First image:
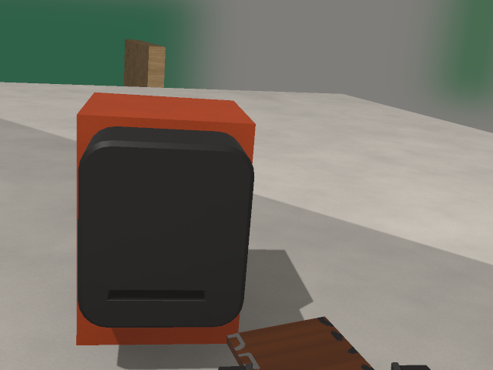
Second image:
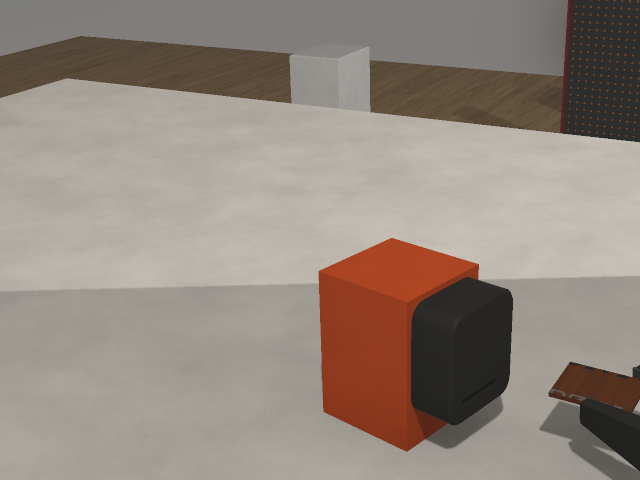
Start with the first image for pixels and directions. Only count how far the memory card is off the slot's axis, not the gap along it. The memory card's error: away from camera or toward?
Away from the camera.
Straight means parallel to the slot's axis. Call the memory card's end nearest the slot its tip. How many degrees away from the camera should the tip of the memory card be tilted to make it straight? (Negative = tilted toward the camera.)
3°
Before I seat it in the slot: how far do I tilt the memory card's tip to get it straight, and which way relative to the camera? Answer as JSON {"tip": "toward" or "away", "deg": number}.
{"tip": "away", "deg": 3}
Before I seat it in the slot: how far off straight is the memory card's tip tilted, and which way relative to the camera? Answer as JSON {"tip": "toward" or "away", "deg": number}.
{"tip": "toward", "deg": 3}
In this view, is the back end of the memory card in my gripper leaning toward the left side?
No
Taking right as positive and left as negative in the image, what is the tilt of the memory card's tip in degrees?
-10°
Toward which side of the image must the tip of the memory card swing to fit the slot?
Right
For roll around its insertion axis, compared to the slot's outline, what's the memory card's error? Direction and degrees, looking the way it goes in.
Counterclockwise 5°
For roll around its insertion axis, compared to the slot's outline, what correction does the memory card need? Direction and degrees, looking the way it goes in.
Clockwise 5°
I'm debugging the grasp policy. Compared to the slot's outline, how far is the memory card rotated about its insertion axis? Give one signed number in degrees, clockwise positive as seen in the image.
-5°
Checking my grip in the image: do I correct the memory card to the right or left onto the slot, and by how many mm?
Left, 26 mm
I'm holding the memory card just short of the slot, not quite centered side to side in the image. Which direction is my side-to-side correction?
Leftward.
